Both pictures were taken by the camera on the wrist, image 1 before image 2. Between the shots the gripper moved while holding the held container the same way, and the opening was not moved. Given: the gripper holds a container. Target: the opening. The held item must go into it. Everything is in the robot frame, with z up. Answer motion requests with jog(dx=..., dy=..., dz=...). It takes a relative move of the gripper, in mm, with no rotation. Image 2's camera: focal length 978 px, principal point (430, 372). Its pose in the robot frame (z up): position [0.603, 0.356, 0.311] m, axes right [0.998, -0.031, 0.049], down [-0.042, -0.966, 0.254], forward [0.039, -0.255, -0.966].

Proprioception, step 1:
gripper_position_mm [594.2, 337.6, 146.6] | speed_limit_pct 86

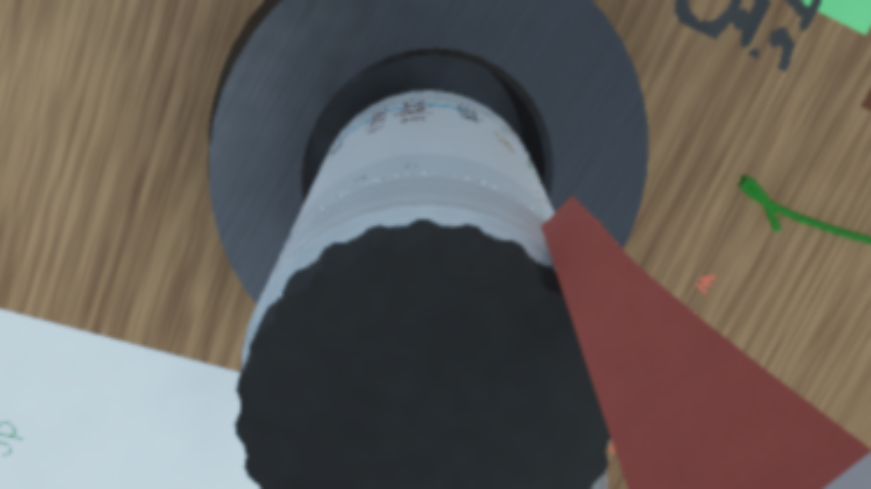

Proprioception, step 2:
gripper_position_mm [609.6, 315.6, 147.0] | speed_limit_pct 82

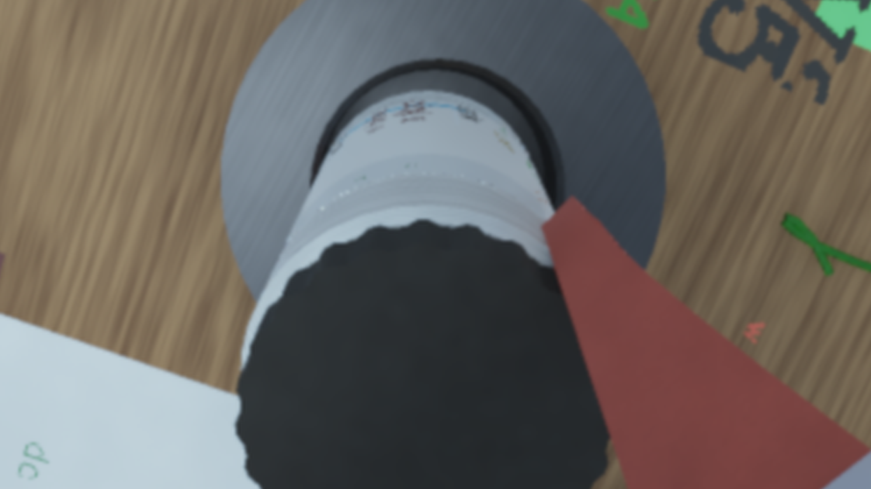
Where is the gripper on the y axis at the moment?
315.6

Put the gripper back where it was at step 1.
jog(dx=-15.4, dy=22.0, dz=-0.4)

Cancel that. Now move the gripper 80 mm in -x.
jog(dx=-80.0, dy=0.0, dz=0.0)
